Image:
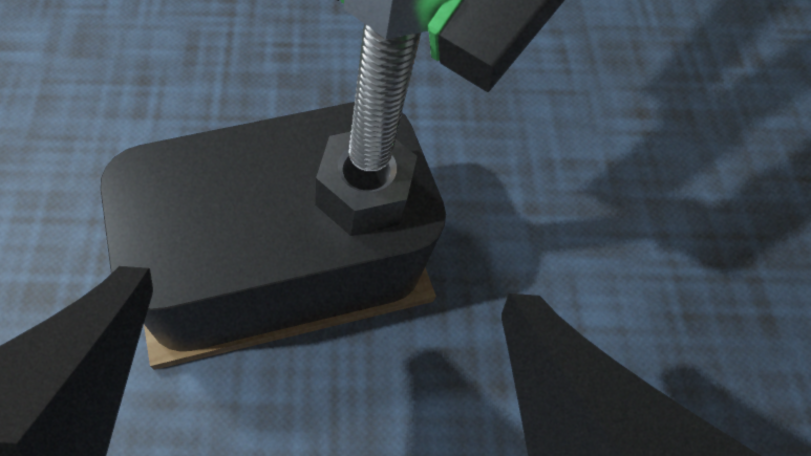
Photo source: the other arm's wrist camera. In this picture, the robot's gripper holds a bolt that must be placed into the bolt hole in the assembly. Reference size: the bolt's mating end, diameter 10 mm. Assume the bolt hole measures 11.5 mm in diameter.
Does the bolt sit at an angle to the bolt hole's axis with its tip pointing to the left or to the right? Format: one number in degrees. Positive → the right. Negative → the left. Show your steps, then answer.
Tip at (370, 154)
30 mm back along its center line: (388, 51)
If it were straight, that would be at (388, 51)
The difference has a component of 0.0 px to the right
At about 5.63 px/mm, that's 0.0 / 5.63 = 0.0 mm
Its tail end leans asin(0.0 / 30) = 0° that way
=> 0

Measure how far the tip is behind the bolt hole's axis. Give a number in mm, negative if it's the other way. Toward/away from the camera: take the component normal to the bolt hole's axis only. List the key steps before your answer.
Tip at (370, 154), bolt hole at (367, 166)
Gap along the axis ≈ 5.1 mm
Pushed straight in, it lands at (367, 167)
Its miss has a component of 0.2 px toward the viewer
Scale that way ≈ 3.52 px/mm
Offset = 0.2 / 3.52 = 0.1 mm
=> -0.1

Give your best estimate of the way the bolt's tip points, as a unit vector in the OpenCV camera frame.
[-0.01, 0.40, 0.92]

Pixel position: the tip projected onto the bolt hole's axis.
(369, 153)

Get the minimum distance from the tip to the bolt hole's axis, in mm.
0.1 mm
